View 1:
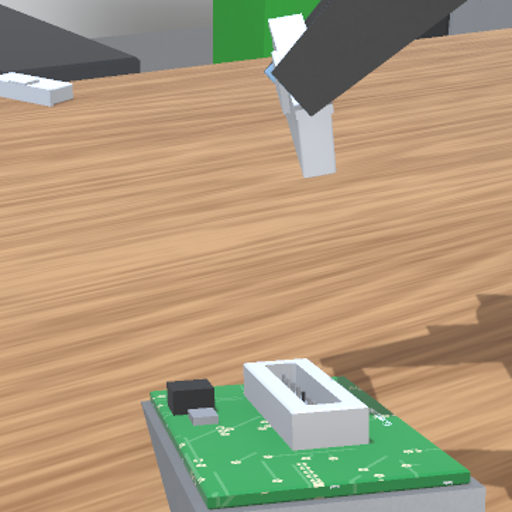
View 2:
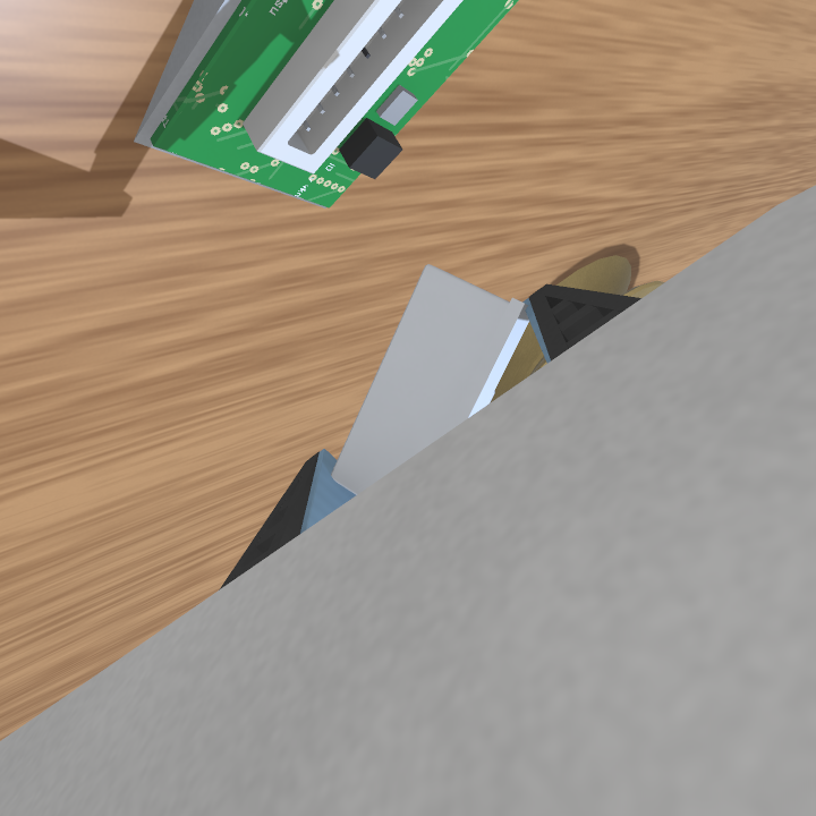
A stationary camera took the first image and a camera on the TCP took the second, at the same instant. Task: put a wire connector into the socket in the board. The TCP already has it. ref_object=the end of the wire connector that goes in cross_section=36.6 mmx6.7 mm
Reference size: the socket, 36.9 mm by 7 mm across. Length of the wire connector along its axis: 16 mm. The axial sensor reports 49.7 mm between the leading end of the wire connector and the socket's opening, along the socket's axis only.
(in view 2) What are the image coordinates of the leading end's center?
(384, 374)

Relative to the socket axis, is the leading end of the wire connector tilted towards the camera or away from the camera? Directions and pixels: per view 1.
Away

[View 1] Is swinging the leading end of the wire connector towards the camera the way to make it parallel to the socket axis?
Yes

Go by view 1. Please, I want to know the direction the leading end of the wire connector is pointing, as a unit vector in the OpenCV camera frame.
[0.13, 0.70, 0.70]

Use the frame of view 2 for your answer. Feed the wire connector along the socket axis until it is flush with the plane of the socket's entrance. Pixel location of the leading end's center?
(263, 144)

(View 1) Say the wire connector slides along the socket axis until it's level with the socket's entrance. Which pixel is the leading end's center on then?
(310, 359)

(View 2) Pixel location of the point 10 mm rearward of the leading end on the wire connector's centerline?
(437, 404)

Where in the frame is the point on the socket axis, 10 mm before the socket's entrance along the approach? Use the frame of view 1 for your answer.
(299, 333)

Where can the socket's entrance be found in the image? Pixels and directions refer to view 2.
(363, 72)

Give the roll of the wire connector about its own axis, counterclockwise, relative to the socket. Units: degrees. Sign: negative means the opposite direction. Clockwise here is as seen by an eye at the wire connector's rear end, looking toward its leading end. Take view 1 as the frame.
-7

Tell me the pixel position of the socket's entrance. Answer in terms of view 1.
(300, 382)

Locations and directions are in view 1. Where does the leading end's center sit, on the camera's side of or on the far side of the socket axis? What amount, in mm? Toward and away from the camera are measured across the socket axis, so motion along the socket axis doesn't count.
Far side, 21.5 mm

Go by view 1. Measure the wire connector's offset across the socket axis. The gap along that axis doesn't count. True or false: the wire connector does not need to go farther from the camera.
True

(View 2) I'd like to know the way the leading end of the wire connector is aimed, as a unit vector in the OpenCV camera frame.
[-0.82, -0.47, 0.32]

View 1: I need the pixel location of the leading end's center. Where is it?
(305, 128)

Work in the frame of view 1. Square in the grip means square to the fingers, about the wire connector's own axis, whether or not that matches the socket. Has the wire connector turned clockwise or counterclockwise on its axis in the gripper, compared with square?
Counterclockwise

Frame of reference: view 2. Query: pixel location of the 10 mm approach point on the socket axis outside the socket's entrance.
(388, 113)

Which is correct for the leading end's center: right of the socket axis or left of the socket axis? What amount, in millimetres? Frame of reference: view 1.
Right, 2.1 mm

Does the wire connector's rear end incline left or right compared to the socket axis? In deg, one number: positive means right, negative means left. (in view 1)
-4

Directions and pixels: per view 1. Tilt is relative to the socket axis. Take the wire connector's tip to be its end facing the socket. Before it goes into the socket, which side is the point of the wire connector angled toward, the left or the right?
It's angled toward the right.

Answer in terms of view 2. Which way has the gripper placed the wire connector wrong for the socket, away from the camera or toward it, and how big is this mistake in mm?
Away from the camera, 2.0 mm.

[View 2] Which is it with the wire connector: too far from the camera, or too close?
Too far from the camera, 2.0 mm.
